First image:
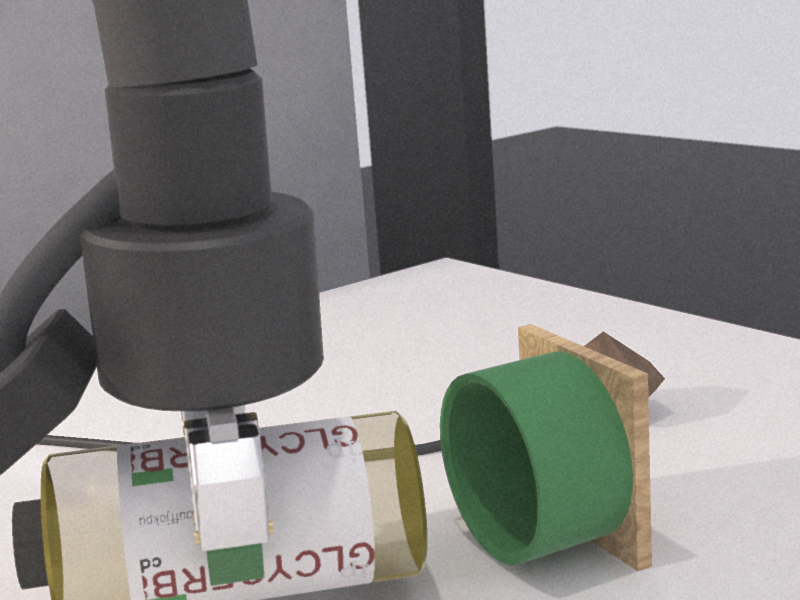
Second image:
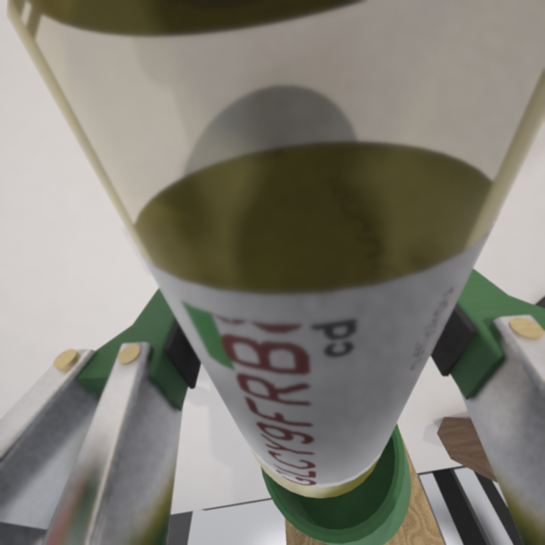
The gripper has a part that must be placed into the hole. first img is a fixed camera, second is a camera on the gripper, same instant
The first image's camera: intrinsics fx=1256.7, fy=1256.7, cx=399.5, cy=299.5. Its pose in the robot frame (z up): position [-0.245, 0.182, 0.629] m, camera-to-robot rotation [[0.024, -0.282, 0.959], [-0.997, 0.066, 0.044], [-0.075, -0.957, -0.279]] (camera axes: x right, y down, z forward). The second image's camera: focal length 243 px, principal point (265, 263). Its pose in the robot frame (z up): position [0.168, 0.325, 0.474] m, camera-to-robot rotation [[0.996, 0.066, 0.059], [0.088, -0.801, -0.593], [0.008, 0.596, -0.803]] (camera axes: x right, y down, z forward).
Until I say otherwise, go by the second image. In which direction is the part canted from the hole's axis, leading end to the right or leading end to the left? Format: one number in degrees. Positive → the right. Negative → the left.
-15
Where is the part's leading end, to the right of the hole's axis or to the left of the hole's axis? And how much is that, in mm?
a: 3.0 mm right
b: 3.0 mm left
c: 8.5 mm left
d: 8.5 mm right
a
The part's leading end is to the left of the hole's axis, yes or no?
No
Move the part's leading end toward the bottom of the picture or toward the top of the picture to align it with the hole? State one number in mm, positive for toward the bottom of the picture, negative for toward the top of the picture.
1.7
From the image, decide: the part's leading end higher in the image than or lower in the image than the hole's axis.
Higher
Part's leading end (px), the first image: (409, 491)
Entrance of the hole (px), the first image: (487, 469)
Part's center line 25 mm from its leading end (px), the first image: (346, 500)
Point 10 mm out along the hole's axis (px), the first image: (465, 475)
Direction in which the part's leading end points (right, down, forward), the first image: [0.98, -0.11, 0.18]
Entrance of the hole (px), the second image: (323, 435)
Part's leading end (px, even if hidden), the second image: (310, 406)
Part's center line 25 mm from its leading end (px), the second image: (308, 380)
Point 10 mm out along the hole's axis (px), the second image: (318, 429)
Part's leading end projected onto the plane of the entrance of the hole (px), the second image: (328, 431)
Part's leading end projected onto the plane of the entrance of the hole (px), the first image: (483, 470)
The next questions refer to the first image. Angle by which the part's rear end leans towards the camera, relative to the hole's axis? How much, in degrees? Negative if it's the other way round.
-13
